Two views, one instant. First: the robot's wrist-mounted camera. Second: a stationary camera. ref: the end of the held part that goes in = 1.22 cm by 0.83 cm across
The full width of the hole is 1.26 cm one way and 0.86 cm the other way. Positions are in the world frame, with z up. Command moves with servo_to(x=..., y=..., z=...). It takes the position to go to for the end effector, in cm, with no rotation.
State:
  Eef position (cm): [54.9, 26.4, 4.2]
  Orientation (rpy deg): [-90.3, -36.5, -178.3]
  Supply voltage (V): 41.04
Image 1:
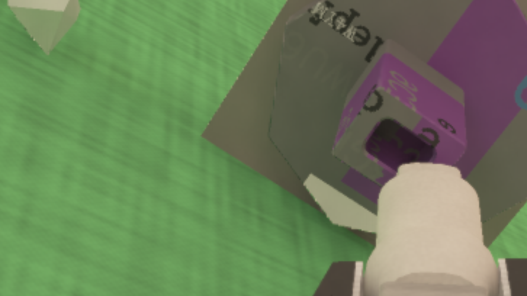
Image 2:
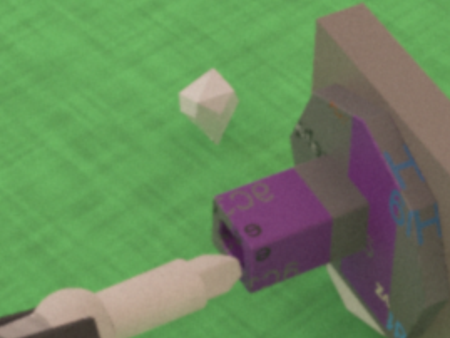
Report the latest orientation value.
[-90.3, -36.5, -178.3]

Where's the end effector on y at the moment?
26.4 cm
